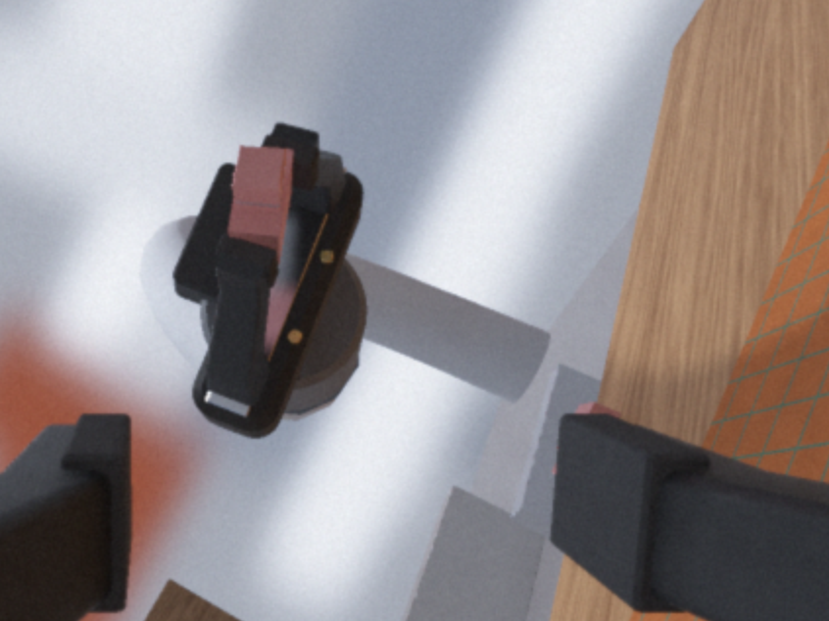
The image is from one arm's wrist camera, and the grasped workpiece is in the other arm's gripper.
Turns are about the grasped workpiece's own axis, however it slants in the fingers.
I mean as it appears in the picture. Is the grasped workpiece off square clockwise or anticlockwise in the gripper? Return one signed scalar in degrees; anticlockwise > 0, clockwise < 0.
+13
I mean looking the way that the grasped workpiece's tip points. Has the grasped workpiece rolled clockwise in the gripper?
yes
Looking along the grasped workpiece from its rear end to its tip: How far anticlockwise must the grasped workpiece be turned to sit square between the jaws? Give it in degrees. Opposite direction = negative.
+13
